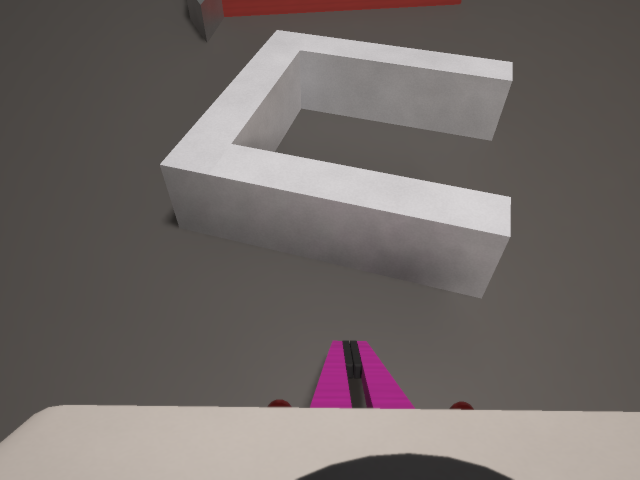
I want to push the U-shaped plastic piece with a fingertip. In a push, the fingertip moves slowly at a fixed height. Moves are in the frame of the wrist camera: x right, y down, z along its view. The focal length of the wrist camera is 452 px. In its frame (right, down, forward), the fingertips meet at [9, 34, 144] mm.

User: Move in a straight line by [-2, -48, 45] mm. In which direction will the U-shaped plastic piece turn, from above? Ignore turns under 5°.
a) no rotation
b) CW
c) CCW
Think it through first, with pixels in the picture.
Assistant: The push goes from [349, 346] to [337, 205].
In the picture, it goes mostly up.
The center of mass is at [331, 133]. Projected to the push's height, it's at [331, 146].
The push's line passes through the center of mass.
Pushing up, through the center of mass, slides it with almost no turn.
Answer: a

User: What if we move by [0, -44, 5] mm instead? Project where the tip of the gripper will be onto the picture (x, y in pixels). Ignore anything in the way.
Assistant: [348, 209]
